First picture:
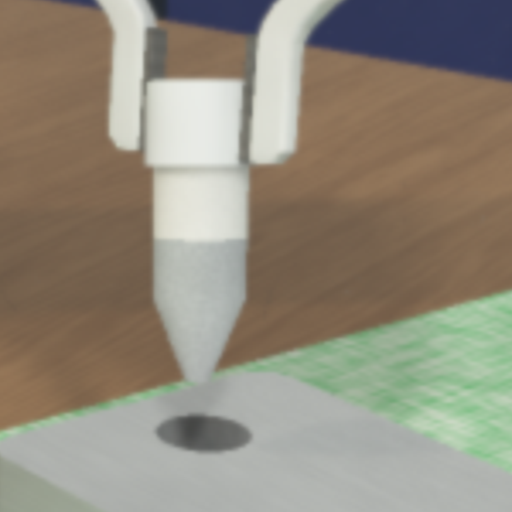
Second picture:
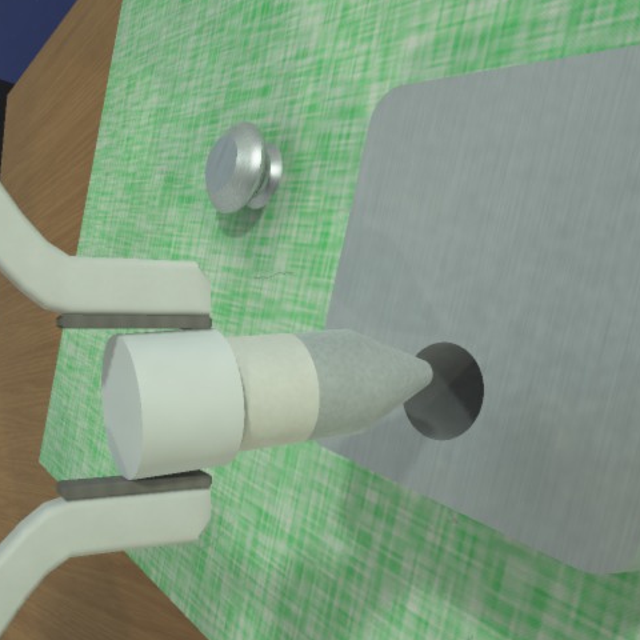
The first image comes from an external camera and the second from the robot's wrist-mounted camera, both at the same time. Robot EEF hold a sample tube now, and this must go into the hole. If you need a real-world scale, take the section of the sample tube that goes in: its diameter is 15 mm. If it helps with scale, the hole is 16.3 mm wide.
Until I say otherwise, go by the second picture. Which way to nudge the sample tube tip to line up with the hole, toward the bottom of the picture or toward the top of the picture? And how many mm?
2.5 mm down

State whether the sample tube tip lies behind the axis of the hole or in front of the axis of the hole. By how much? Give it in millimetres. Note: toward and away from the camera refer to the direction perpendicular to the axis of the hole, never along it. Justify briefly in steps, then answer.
The second picture: tip at [423, 373], hole at [440, 390]
The first picture: tip at [197, 381], hole at [203, 433]
Let g be the gap along the axis, d the offset away from the second picture's camera, and s the offset downward in the second picture
s ≈ -2.5 mm
In the second picture it looks 2.6 mm out along the axis: 0.62 g + 0.78 d + 0.01 s = 2.6
In the first picture it looks 8.3 mm out along the axis: 0.93 g + 0.29 d + 0.24 s = 8.3
Solving: g = 11.3 mm, d = -5.6 mm
So: 5.6 mm in front

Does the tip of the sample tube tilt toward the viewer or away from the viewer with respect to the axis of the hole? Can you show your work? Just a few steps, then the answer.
If it were straight, the sample tube would be seen about 40° from end-on
It's seen about 50° from end-on
Its tail end leans 50 - 40 = 10° away from the viewer, so its tip points toward the viewer
So: toward

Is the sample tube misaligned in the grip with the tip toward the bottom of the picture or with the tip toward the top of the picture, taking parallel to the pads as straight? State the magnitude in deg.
4° up

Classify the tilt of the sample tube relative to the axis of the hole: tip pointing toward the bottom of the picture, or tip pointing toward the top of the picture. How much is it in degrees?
11° up

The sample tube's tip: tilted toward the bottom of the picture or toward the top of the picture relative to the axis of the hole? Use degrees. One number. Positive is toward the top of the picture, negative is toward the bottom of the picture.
11
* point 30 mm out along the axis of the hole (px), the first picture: [216, 260]
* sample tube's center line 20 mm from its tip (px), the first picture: [199, 257]
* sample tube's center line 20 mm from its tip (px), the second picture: [309, 385]
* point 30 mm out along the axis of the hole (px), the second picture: [302, 374]
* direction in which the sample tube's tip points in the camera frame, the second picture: [0.92, -0.07, 0.38]
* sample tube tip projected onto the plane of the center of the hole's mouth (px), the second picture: [471, 379]
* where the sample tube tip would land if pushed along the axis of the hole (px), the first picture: [193, 446]
